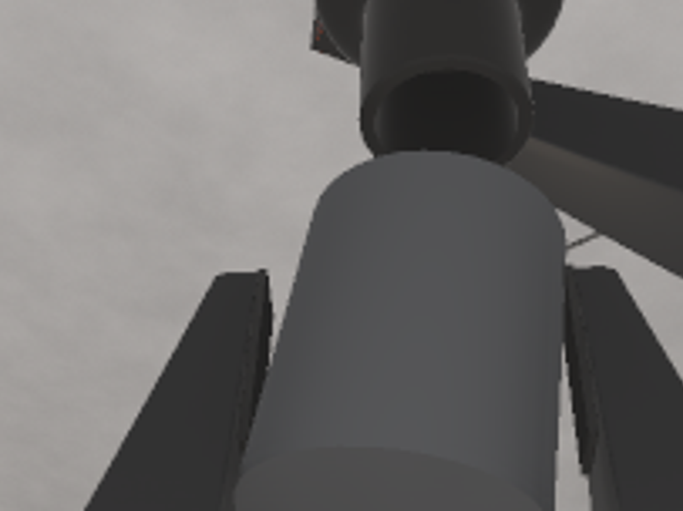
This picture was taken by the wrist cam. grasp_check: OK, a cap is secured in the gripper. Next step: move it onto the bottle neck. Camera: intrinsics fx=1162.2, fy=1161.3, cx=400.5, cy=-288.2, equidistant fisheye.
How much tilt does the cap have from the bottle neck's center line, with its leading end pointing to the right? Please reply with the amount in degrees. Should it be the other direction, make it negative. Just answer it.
8
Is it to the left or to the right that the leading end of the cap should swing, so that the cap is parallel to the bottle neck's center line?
left
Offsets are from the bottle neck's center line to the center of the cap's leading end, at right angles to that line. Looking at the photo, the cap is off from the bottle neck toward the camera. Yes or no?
No
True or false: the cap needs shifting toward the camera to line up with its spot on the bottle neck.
True
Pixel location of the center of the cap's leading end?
x=438, y=240
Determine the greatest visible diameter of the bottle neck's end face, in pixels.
175
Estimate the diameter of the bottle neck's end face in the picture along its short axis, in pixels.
129
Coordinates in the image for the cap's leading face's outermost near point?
x=433, y=148
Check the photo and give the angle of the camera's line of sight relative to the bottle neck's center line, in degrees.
41
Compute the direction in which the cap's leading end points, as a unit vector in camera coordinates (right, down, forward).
[0.13, -0.35, 0.93]
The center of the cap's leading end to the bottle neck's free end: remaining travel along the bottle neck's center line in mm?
12.0 mm
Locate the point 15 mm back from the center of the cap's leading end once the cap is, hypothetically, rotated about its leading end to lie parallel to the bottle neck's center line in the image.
x=442, y=369
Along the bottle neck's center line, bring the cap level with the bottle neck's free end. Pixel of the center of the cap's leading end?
x=435, y=153
